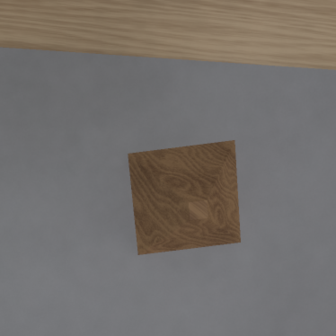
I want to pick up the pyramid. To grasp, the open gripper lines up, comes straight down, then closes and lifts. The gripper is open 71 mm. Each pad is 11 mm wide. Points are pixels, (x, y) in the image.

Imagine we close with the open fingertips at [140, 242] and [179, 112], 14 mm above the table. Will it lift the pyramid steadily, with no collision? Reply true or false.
false
